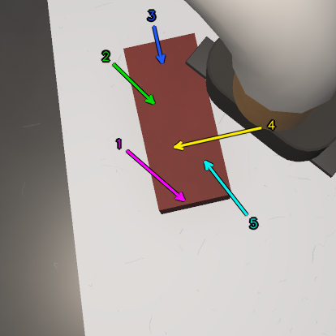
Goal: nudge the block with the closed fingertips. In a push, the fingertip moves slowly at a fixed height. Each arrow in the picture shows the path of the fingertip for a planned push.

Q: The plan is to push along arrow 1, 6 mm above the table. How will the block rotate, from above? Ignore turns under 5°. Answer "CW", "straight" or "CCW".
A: CCW
